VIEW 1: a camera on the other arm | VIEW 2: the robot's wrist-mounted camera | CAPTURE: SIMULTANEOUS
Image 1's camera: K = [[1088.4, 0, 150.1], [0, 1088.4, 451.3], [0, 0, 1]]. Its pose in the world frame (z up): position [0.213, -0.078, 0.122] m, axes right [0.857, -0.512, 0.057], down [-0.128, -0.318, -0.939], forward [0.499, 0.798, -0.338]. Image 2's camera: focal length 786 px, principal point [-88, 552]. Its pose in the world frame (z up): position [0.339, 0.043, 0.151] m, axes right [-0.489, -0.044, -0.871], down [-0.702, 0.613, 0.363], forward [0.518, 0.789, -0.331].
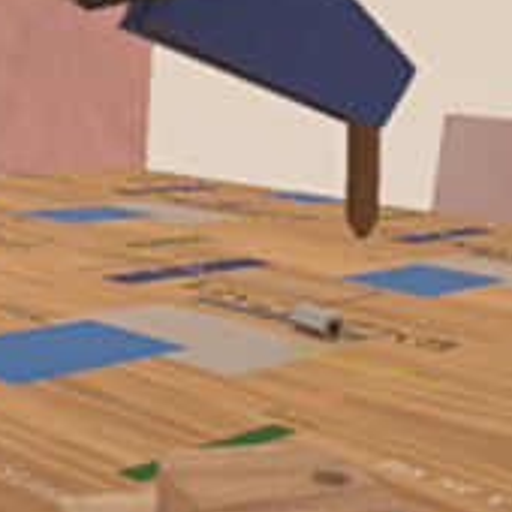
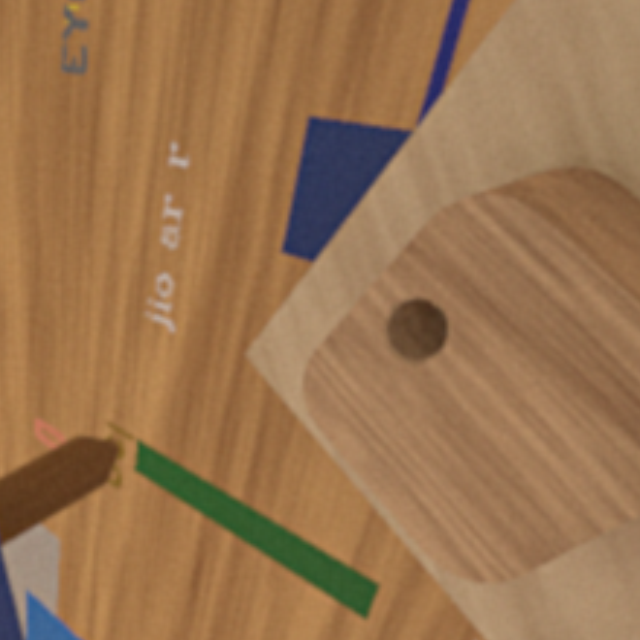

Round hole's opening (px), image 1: [331, 477]
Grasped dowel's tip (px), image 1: [362, 238]
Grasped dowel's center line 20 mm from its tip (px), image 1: [363, 152]
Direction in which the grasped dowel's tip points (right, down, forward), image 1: [0.06, 0.93, 0.37]
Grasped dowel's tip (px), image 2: [113, 447]
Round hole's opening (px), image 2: [414, 330]
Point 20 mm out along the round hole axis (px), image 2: [329, 365]
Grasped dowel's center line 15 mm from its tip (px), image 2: [32, 493]
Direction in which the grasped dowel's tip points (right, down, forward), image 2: [0.81, -0.46, 0.36]
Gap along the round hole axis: 60.6 mm
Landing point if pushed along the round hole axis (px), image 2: [399, 331]
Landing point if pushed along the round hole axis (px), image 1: [333, 474]
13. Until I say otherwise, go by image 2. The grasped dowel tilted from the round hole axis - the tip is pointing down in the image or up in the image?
Up
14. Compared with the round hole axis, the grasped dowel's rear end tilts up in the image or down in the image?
Down
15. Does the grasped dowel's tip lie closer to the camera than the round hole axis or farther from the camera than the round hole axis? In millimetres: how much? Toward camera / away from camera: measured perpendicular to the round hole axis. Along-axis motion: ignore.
Farther, 2.4 mm
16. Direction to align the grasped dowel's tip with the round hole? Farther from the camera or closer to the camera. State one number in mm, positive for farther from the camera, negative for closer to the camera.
-2.4
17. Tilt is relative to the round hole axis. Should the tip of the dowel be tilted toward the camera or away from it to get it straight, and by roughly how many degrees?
Toward the camera, 2.2°
